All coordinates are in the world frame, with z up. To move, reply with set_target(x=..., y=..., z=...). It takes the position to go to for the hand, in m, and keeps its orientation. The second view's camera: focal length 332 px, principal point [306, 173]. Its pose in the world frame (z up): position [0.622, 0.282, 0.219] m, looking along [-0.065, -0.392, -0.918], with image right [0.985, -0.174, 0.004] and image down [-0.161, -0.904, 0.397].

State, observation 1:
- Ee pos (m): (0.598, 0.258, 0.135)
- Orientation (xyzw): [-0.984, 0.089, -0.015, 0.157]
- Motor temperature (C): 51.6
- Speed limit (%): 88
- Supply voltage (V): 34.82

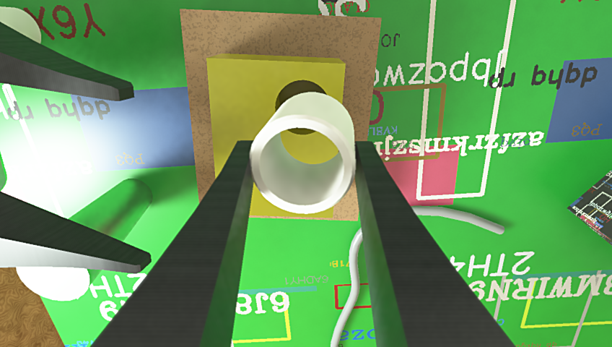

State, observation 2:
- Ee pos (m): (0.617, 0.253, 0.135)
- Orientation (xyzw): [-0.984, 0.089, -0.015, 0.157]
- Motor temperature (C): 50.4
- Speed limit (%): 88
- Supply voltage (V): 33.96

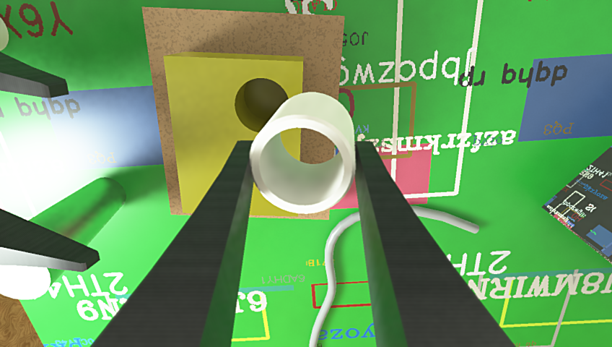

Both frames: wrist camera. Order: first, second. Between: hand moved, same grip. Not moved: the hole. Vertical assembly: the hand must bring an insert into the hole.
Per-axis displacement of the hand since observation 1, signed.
(0.019, -0.005, 0.000)
